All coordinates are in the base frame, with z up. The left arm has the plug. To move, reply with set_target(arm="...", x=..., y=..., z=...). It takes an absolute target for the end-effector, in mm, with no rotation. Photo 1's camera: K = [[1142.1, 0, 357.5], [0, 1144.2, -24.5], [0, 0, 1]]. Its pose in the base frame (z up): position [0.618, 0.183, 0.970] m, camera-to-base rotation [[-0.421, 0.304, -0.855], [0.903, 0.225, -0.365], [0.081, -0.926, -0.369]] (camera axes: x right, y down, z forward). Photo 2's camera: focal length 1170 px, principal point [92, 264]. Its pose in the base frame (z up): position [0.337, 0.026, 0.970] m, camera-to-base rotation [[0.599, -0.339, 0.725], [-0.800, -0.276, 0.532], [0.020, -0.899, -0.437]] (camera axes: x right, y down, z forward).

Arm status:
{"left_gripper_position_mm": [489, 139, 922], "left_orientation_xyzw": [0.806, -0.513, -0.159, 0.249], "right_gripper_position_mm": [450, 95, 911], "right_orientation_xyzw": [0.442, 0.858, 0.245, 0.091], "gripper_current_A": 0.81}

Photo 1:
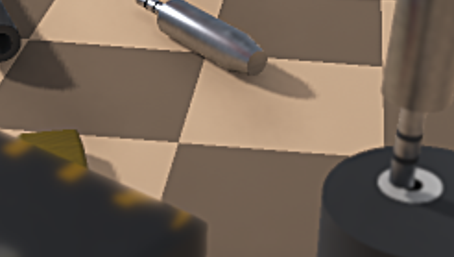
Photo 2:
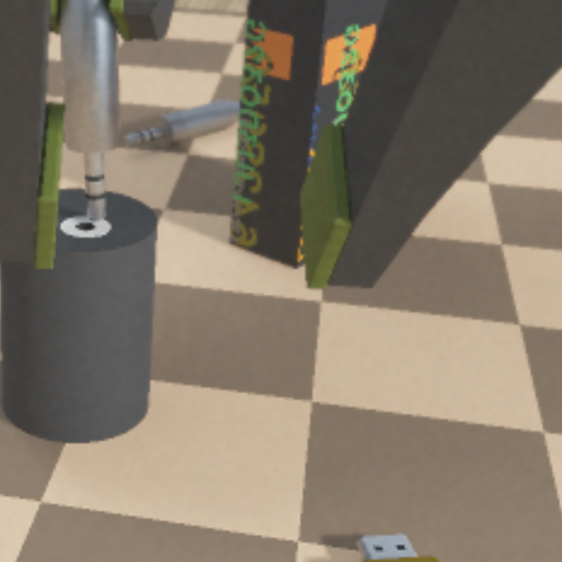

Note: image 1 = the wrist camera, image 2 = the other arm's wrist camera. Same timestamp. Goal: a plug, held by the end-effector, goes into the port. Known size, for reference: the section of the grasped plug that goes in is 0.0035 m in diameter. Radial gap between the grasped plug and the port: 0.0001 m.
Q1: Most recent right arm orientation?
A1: [0.442, 0.858, 0.245, 0.091]
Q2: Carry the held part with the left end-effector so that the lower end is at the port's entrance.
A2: set_target(arm="left", x=487, y=140, z=921)
